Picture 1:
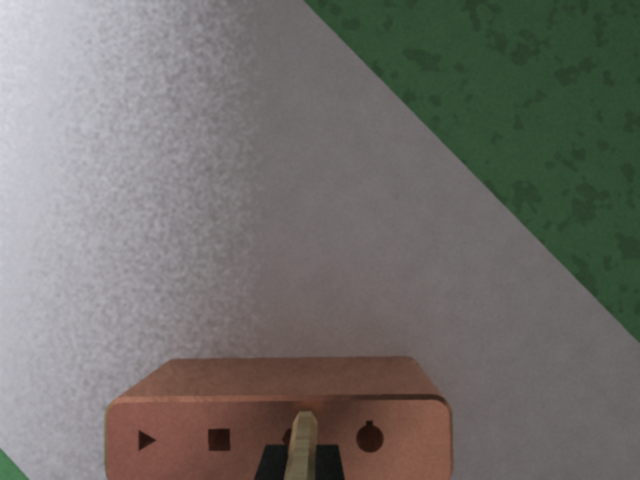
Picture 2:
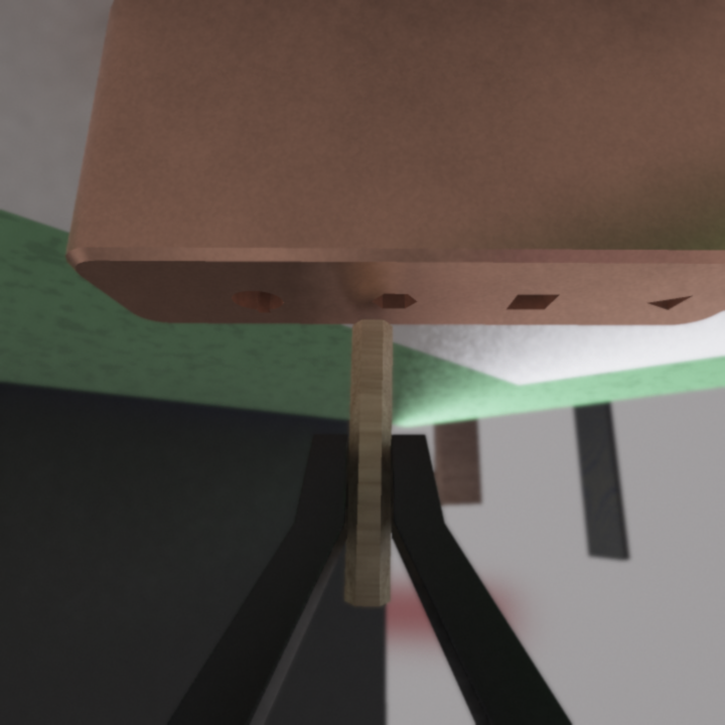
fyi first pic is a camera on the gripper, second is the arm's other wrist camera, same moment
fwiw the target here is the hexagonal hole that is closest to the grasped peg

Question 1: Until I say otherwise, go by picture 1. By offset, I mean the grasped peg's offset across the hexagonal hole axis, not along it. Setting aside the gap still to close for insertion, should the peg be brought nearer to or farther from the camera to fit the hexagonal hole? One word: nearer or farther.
farther

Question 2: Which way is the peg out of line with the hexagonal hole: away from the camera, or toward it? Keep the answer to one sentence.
It is out of line toward the camera.

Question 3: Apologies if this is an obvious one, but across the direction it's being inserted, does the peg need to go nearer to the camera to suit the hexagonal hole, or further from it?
further

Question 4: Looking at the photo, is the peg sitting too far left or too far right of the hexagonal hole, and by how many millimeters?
Too far right, 3 mm

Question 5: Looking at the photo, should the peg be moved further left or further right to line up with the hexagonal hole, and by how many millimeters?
Further left, 3 mm

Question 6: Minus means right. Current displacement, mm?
-3 mm
